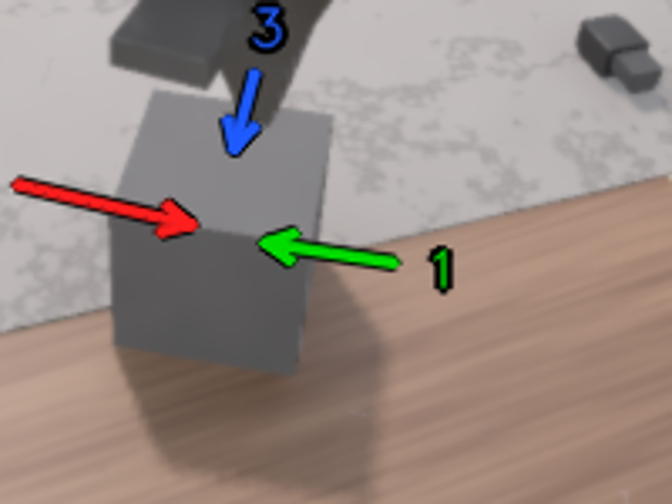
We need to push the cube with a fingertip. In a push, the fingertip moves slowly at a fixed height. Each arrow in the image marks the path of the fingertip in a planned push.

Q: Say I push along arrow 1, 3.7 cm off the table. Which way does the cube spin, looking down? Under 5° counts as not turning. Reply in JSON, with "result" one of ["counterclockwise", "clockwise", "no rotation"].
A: {"result": "clockwise"}
